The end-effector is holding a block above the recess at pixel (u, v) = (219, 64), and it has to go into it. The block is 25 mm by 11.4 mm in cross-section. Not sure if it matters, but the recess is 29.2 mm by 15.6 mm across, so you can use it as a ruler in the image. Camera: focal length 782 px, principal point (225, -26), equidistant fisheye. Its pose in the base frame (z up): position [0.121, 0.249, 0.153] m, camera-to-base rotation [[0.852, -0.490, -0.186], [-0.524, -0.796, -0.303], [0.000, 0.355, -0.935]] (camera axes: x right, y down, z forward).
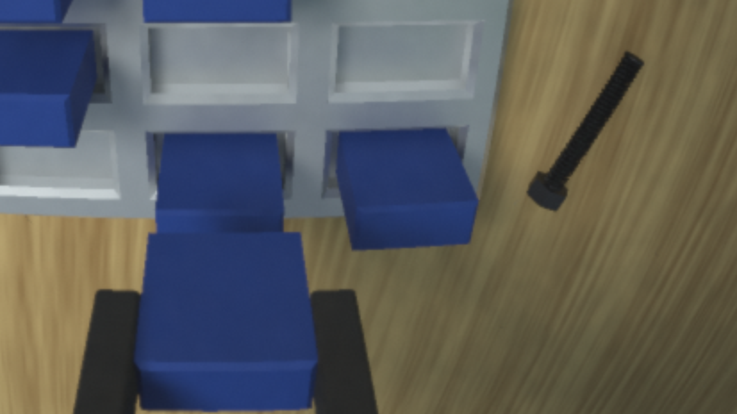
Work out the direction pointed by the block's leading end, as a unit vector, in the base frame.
[0.00, 0.02, -1.00]

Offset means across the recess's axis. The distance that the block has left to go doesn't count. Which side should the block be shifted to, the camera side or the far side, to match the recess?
The camera side, 14.5 mm.

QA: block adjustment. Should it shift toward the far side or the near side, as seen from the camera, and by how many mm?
Near side, 14.5 mm

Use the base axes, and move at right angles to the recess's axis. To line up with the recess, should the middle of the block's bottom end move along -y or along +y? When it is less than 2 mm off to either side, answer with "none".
+y

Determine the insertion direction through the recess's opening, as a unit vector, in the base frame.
[0.00, 0.00, -1.00]

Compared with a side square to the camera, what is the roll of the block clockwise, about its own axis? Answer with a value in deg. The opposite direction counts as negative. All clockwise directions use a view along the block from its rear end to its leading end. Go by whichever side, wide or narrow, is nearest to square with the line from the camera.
0

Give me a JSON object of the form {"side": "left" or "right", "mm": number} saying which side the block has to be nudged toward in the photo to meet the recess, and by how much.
{"side": "left", "mm": 1.2}

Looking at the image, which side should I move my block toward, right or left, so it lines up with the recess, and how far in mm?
Left, 1.2 mm
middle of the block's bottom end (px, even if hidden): (224, 254)
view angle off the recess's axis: 27°
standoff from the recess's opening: 42.1 mm
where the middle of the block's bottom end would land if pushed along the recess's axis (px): (224, 124)
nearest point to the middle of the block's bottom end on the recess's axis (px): (217, 186)
